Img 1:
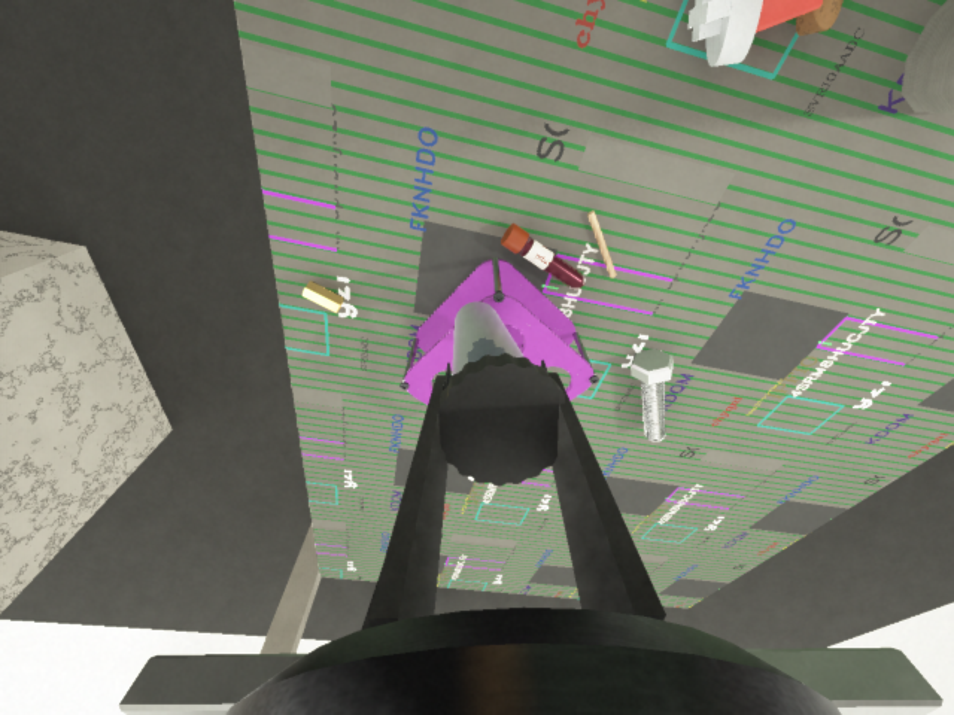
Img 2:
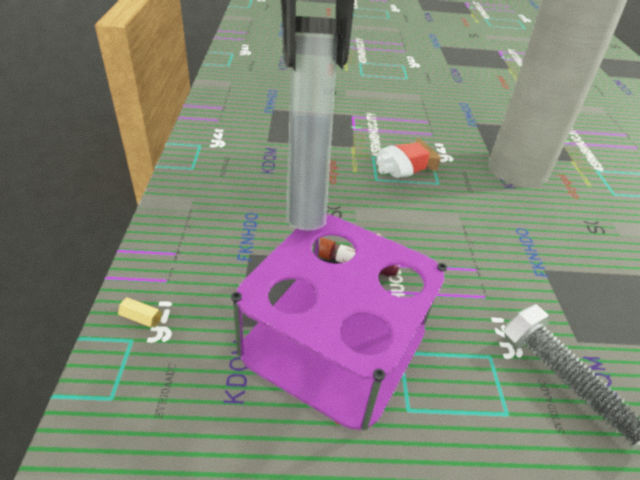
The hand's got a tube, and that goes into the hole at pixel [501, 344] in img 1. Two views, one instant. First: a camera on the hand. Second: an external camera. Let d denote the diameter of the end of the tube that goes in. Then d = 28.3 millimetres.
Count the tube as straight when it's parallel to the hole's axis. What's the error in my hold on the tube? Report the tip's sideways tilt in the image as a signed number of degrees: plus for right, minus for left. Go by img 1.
-4°

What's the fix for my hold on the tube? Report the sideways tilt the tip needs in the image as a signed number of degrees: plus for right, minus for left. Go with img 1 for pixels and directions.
4°

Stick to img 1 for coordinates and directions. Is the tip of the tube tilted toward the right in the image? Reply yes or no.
no

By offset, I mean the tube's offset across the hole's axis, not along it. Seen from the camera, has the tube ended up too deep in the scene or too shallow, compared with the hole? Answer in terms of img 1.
Too shallow

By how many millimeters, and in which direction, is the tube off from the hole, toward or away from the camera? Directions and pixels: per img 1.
21 mm toward the camera

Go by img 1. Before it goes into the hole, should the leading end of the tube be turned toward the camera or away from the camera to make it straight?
toward

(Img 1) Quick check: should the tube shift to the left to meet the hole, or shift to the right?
It should shift to the right.

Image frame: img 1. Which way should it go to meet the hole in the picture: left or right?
Right

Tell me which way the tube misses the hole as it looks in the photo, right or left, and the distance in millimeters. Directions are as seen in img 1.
Left, 15 millimeters
